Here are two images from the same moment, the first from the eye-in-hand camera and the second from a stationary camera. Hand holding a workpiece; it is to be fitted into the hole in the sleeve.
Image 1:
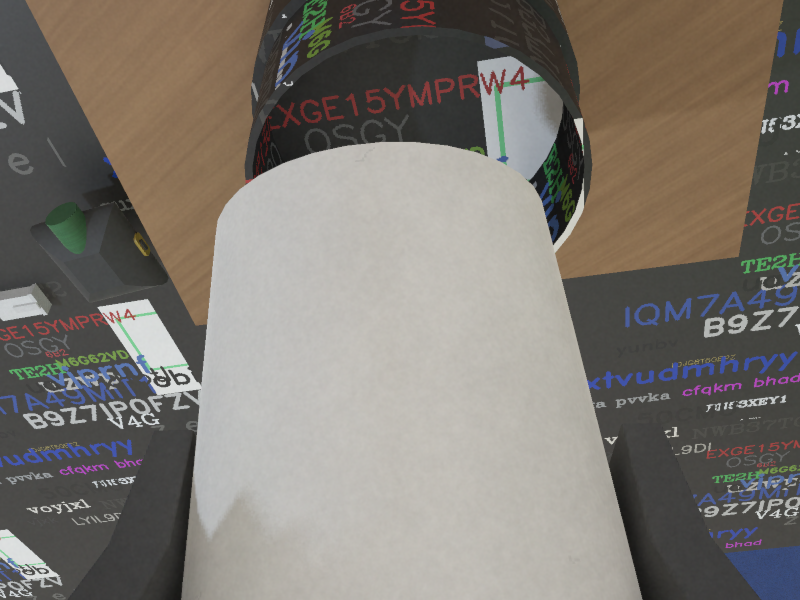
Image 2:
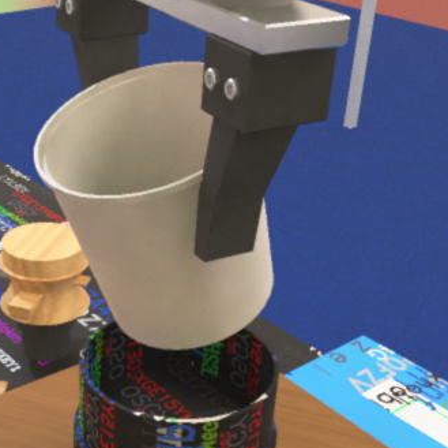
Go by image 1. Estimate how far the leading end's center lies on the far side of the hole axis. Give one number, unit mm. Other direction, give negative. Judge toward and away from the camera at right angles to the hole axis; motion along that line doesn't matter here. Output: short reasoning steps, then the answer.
Image 1: leading end at x=381, y=238, hole at x=418, y=189
Image 2: leading end at x=190, y=287, hole at x=179, y=359
Let g be the gap along the axis, d the offset away from image 1's camera, and s the offset to the right in image 1
s ≈ -6.1 mm
In image 1 it looks 7.3 mm out along the axis: 0.61 g + 0.8 d + 0.03 s = 7.3
In image 2 it looks 21.9 mm out along the axis: 0.83 g - 0.3 d - 0.48 s = 21.9
Solving: g = 20.6 mm, d = -6.3 mm
Answer: -6.3

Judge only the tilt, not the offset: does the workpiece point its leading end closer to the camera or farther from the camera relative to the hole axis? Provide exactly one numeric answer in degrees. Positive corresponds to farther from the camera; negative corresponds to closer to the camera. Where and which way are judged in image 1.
-20

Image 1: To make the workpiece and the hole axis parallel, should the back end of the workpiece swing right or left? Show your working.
Leading end at x=381, y=238
50 mm back along its center line: x=408, y=580
If it were straight, that would be at x=377, y=537
The difference has a component of 28.3 px right
At about 8.42 px/mm, that's 28.3 / 8.42 = 3.4 mm
Its back end leans asin(3.4 / 50) = 4° that way, so its leading end points left
Answer: Left

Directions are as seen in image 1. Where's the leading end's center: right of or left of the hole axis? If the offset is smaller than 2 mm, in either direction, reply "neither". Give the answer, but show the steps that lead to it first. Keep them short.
Leading end at x=381, y=238, hole at x=418, y=189
Gap along the axis ≈ 20.7 mm
Pushed straight in, it lands at x=382, y=160
Its miss has a component of 34.9 px left
Scale that way ≈ 5.7 px/mm
Offset = 34.9 / 5.7 = 6.1 mm
Answer: Left
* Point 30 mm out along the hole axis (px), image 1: x=422, y=310
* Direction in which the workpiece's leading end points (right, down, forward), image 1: [-0.08, -0.91, 0.42]
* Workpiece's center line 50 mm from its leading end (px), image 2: x=151, y=154
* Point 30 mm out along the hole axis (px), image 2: x=184, y=274
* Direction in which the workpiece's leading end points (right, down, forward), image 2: [0.26, 0.71, 0.66]
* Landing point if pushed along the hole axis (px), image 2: x=186, y=344

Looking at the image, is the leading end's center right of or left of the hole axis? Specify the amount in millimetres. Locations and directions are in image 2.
Right, 2.1 mm

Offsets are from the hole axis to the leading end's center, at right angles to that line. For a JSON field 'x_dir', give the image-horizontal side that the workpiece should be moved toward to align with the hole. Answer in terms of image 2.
left

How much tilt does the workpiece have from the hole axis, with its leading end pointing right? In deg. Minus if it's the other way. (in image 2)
15

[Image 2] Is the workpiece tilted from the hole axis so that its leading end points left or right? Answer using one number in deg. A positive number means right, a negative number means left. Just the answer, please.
15
